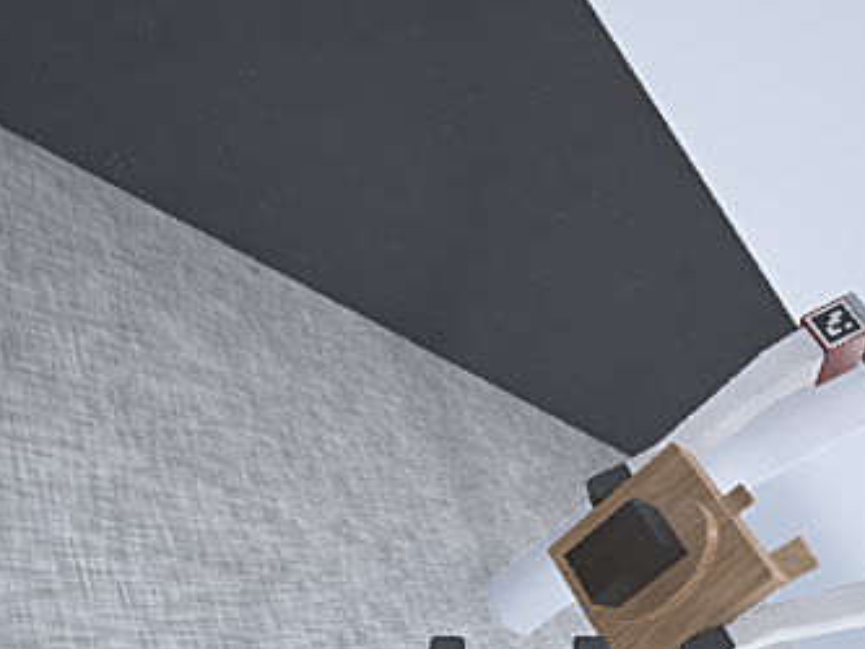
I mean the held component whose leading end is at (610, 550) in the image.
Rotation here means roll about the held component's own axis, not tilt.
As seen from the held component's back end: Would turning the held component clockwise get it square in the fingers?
No
